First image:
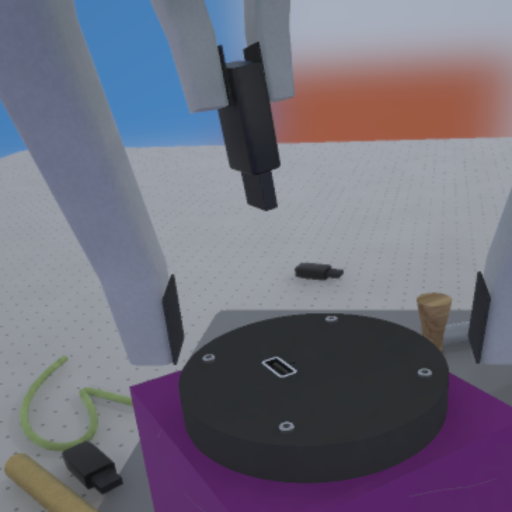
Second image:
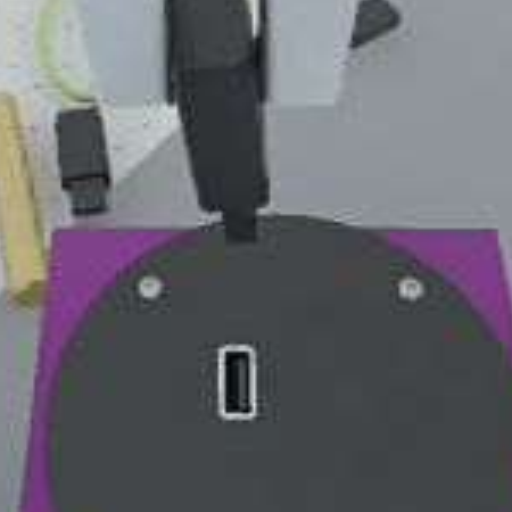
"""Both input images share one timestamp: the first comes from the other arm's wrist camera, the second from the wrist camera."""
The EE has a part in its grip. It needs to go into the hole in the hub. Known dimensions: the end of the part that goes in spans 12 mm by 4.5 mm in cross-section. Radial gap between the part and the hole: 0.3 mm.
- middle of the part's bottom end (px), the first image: [262, 206]
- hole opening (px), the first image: [279, 366]
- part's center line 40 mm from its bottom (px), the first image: [236, 69]
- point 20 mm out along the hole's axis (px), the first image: [274, 314]
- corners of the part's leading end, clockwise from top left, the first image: [247, 204], [259, 200], [278, 207], [265, 211]
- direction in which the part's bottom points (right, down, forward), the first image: [0.16, 0.86, 0.48]
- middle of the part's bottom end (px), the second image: [241, 210]
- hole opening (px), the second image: [237, 381]
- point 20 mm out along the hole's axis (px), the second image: [238, 332]
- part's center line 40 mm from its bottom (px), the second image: [209, 27]
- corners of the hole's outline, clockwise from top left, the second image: [223, 350], [250, 350], [251, 414], [224, 413]
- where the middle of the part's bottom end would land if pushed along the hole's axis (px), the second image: [236, 373]
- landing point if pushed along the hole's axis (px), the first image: [276, 365]
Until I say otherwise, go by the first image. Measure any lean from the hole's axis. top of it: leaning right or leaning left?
left
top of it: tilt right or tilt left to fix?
right
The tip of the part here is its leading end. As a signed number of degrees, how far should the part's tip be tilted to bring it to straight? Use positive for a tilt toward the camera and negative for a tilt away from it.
+2.5°
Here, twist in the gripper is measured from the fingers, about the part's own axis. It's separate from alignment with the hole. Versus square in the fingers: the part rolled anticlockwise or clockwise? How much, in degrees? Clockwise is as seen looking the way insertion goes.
anticlockwise, 0.5°
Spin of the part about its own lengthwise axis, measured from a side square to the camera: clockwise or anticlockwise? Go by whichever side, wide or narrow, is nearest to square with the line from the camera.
anticlockwise
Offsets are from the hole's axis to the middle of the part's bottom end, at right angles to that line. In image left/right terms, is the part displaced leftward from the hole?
Yes
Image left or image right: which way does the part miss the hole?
Image left
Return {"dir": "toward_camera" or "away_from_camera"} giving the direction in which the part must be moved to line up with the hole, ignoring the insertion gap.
{"dir": "toward_camera"}
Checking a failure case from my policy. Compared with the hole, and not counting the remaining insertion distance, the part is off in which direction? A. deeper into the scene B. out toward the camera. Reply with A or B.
A
